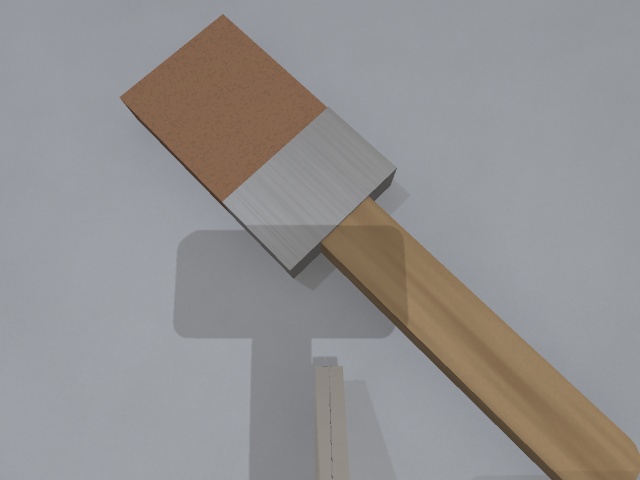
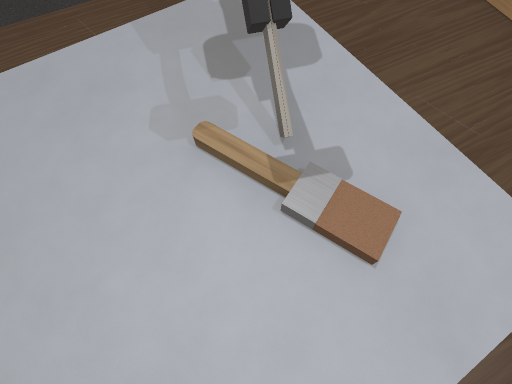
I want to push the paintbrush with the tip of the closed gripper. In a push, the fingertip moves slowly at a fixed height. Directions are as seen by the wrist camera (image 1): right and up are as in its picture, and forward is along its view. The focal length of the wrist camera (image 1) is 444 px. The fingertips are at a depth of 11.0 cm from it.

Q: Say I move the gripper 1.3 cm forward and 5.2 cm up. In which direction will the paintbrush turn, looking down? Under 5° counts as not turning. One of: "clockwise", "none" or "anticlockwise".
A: none
